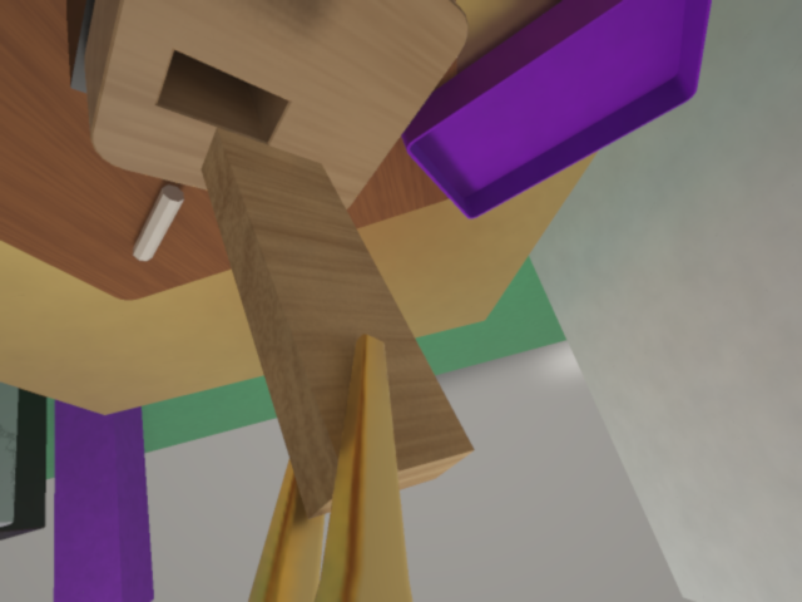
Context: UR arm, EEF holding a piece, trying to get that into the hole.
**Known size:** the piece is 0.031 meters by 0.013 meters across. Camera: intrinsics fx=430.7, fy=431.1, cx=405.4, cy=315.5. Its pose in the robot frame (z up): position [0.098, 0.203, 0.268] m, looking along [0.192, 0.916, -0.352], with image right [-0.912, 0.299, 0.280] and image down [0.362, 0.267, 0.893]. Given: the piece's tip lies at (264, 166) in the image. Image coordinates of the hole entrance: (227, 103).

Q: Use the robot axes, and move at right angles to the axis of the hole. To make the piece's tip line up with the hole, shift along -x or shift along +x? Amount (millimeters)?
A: +x, 4.0 mm
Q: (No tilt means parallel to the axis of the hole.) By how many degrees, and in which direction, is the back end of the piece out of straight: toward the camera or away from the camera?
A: 2.9°, toward the camera
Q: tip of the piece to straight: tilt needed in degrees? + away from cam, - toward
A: -2.9°
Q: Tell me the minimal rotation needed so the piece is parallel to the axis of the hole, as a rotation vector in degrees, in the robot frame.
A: [-2, 3, 0]
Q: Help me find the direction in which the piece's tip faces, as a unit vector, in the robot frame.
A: [0.19, 0.11, -0.97]
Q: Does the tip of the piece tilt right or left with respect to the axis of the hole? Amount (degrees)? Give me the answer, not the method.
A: left, 2.1 degrees
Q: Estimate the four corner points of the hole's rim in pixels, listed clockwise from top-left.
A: (174, 50), (289, 101), (268, 143), (157, 104)
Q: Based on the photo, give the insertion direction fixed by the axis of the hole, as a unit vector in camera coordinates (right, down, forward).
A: [-0.38, -0.81, 0.45]
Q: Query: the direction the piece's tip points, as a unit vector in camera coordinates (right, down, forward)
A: [-0.42, -0.77, 0.48]
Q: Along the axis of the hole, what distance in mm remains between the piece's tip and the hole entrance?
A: 32.2 mm
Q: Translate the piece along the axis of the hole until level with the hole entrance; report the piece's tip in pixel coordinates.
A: (241, 100)
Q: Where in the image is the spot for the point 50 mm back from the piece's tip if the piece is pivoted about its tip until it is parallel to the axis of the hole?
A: (315, 307)
